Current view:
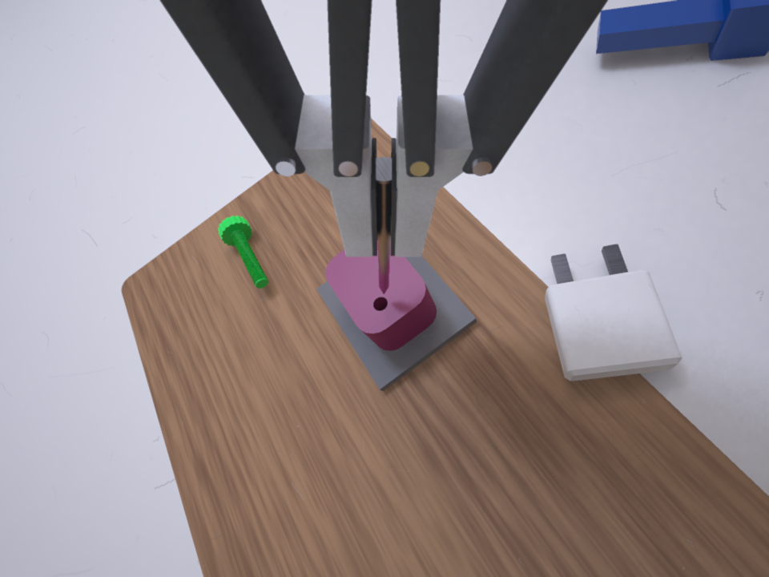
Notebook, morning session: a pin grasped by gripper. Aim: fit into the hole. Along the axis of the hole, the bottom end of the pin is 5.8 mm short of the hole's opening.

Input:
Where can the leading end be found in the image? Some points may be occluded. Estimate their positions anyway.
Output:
(383, 293)

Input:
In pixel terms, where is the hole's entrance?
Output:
(380, 303)

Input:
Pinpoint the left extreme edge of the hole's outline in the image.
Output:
(373, 304)

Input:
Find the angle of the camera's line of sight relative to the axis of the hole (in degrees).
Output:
28.6°

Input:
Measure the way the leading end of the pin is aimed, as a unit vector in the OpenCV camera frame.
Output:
[0.00, 0.51, 0.86]

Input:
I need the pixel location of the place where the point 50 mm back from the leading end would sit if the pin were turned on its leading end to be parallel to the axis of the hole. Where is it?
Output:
(338, 230)

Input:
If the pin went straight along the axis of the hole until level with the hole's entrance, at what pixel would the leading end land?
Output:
(387, 298)

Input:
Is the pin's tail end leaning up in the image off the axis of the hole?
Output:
yes

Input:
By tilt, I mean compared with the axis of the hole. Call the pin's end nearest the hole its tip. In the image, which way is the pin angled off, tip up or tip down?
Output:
Tip down

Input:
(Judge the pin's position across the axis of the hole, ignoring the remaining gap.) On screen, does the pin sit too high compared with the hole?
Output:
Yes

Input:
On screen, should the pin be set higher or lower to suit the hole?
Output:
lower

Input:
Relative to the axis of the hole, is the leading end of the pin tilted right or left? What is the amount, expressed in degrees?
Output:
left, 16.8°
